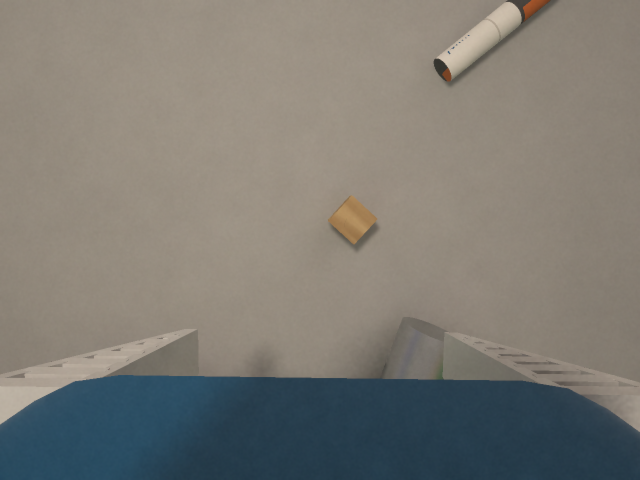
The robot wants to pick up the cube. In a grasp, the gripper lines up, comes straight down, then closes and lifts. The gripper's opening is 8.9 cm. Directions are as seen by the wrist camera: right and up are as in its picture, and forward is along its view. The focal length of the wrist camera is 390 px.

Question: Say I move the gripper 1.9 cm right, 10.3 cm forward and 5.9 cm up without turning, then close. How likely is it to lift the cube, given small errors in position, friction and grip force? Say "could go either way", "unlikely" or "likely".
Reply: likely

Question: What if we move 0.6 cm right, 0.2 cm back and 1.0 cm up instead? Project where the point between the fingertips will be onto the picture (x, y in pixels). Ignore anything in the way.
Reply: [337, 325]
